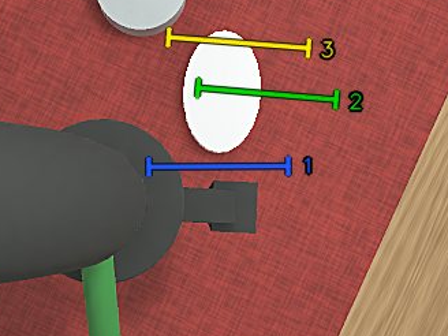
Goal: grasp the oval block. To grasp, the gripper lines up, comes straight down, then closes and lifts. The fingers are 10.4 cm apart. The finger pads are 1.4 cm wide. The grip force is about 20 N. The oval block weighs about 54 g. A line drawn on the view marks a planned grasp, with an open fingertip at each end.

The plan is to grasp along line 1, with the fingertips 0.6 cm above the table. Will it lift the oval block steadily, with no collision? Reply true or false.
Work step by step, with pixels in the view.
Open fingertips: [148, 166] and [288, 166]
Way in: clear.
Between the pads: nothing. They close 0.3 cm to the side of it.
Answer: false
